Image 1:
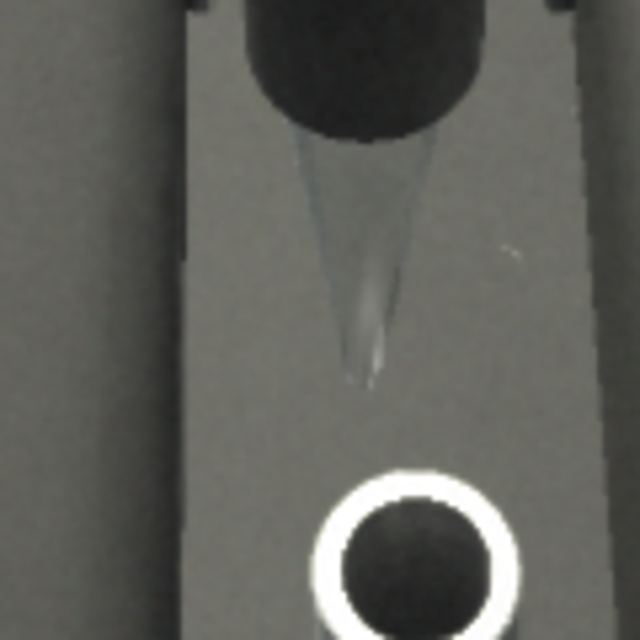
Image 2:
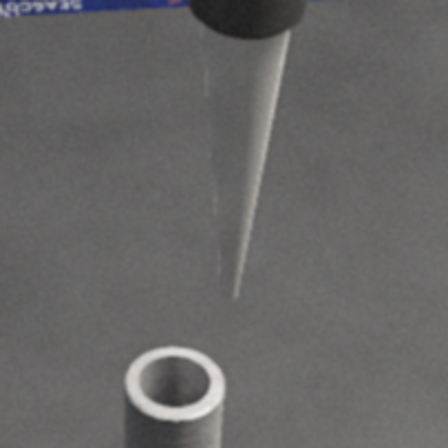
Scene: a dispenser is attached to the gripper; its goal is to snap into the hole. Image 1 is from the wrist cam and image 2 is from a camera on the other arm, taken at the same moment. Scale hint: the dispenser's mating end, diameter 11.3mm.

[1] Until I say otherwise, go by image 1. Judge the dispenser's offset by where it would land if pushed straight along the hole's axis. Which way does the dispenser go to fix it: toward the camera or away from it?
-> Toward the camera, 6.8 mm.
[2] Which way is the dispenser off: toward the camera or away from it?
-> Away from the camera, 6.8 mm.
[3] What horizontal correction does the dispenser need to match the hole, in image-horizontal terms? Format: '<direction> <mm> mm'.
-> right 3.4 mm
